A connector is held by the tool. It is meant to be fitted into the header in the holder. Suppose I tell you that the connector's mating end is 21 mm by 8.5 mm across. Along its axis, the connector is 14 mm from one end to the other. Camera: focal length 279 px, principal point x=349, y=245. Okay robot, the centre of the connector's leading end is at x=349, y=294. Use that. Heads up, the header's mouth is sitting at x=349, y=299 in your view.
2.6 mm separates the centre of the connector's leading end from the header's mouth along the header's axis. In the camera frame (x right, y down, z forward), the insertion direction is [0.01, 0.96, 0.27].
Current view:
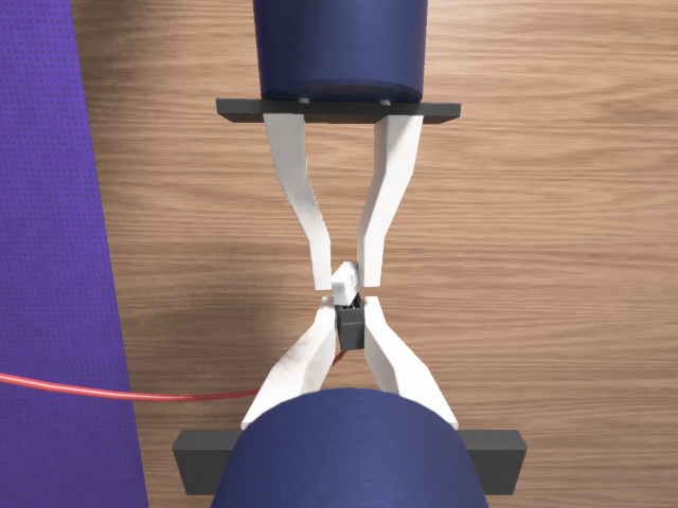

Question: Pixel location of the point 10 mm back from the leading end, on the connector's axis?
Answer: x=345, y=278
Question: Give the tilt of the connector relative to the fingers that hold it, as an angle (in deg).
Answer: 11°
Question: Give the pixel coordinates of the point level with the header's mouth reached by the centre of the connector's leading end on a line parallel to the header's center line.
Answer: x=349, y=298
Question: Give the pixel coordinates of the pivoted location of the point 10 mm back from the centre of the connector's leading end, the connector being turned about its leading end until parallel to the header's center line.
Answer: x=348, y=277
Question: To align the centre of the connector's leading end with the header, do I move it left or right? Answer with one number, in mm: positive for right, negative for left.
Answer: 0.0
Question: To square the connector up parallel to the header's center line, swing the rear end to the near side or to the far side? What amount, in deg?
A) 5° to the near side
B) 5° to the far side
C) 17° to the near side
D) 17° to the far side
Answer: B
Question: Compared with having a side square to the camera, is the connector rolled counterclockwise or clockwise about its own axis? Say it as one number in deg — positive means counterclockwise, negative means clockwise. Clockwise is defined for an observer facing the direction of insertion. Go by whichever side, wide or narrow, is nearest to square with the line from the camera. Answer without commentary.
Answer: -27
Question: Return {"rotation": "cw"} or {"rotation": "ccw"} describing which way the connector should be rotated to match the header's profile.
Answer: {"rotation": "ccw"}
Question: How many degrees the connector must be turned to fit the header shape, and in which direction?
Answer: 29° counterclockwise
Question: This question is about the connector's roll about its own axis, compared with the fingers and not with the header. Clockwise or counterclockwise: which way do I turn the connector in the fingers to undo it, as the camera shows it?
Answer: counterclockwise
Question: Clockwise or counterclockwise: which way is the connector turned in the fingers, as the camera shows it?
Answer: clockwise
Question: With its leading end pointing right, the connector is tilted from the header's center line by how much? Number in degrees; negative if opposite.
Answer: 9
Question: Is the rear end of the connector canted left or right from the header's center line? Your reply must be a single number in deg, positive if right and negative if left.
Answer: -9
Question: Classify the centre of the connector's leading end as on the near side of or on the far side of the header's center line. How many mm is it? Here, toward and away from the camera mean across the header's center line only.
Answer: far side, 0.2 mm
